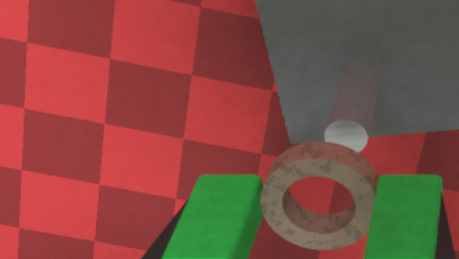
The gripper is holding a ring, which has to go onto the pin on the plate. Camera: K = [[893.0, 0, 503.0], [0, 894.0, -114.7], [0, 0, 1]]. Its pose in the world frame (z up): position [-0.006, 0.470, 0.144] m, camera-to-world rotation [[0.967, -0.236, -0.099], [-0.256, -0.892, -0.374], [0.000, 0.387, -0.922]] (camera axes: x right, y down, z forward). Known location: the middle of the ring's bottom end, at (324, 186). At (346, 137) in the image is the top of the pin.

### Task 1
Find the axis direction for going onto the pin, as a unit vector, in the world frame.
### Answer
[0.00, 0.00, -1.00]
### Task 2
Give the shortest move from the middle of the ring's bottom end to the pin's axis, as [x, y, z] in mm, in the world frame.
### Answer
[1.3, -0.6, 0.0]
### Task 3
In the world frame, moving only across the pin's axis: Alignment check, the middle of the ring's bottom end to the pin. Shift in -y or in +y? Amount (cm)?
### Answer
0.1 cm -y
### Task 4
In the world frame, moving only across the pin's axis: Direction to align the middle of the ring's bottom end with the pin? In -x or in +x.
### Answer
+x
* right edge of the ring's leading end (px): (379, 198)
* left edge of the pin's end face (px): (324, 132)
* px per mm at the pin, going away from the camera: 4.8
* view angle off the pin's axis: 39.5°
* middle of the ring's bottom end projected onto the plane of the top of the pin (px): (337, 136)
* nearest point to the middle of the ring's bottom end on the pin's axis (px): (333, 187)
